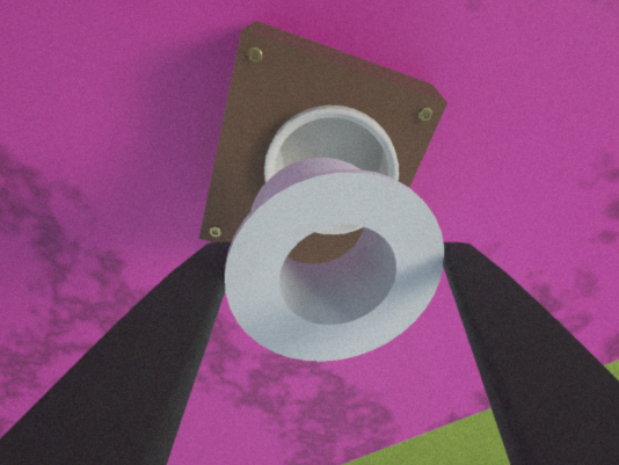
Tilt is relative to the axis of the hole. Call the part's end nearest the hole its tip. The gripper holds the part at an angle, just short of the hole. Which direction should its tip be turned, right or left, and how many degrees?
Right, 12.1 degrees
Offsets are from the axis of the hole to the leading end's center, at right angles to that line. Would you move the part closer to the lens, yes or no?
Yes
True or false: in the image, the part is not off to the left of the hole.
False
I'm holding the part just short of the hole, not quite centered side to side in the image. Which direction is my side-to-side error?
Leftward.
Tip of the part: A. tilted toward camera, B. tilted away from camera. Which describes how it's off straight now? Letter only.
B
